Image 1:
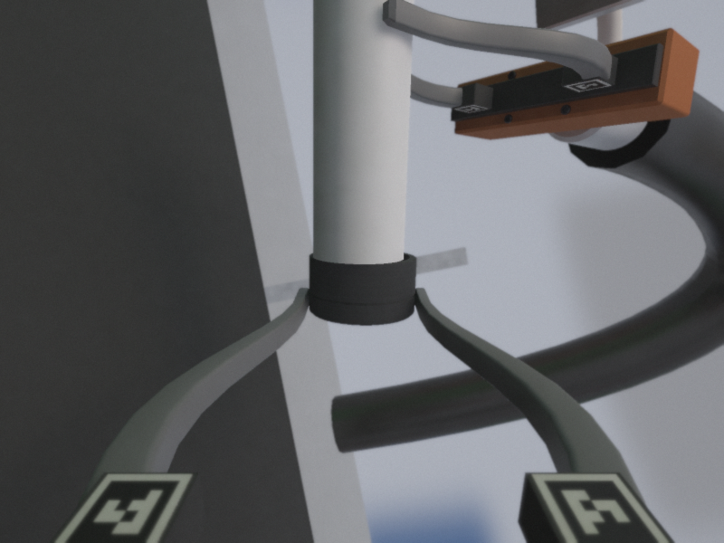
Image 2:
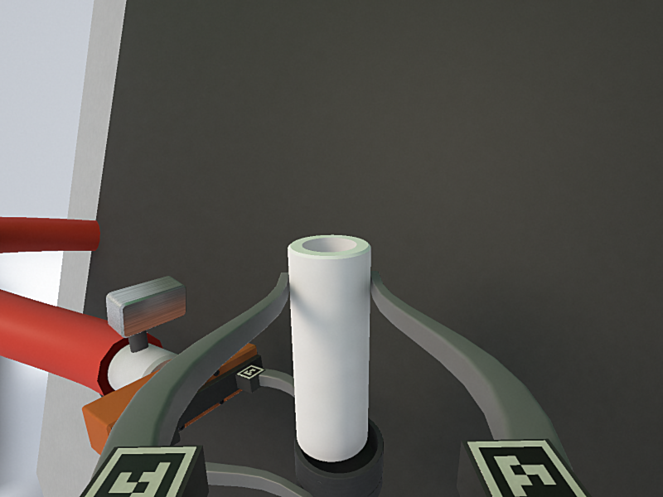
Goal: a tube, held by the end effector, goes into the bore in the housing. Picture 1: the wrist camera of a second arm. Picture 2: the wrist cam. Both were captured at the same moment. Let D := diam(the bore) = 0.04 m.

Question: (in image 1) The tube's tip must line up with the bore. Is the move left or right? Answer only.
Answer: right
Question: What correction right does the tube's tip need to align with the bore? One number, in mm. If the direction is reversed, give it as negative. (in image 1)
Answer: 2
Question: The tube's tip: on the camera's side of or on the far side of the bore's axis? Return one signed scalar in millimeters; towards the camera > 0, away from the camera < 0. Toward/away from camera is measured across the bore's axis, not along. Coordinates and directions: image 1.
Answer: 6
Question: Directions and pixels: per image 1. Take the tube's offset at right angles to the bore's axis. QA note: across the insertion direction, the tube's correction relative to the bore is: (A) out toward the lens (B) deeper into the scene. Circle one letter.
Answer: B
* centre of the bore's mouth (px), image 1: (362, 255)
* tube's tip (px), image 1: (358, 256)
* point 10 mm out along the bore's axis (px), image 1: (363, 231)
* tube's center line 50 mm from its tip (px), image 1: (360, 129)
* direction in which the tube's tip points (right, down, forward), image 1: [-0.02, 0.98, 0.18]
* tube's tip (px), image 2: (332, 432)
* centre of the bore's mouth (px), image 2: (338, 439)
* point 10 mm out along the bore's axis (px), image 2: (338, 423)
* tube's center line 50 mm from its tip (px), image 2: (330, 347)
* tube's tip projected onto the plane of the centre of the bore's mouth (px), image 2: (332, 432)
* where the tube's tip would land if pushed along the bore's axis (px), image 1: (358, 257)
